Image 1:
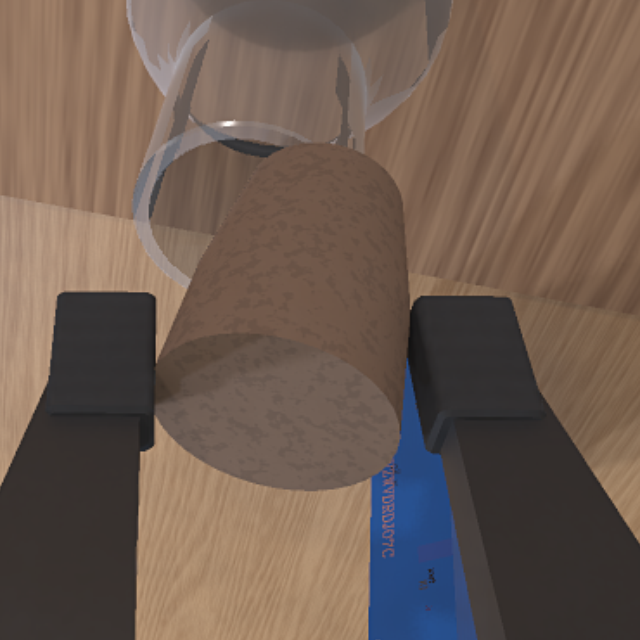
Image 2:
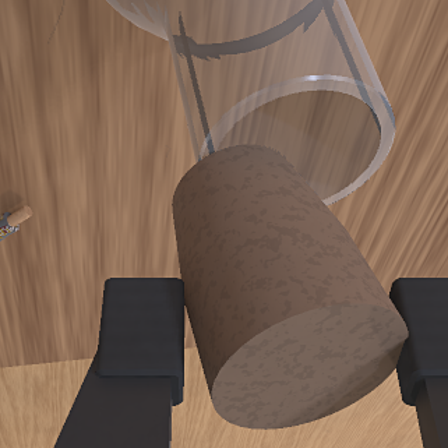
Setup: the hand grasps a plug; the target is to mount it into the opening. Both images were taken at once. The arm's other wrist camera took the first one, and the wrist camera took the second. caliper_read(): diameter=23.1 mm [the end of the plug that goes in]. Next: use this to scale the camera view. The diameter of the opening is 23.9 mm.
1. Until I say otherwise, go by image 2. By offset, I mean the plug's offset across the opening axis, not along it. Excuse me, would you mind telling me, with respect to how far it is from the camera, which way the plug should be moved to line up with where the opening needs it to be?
Nearer the camera

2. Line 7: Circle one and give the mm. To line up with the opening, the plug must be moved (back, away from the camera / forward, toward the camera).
Forward, toward the camera, 2.5 mm

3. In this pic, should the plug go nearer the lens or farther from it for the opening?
Nearer

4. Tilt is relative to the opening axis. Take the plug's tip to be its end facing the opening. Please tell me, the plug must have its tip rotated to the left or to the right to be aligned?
To the right.

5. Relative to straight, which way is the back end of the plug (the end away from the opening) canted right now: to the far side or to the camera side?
Camera side

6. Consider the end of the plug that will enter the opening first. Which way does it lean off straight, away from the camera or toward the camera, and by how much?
Away from the camera, 5°

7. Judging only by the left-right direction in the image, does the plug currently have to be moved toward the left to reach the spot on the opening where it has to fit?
No

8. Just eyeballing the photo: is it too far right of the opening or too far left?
It's too far left.
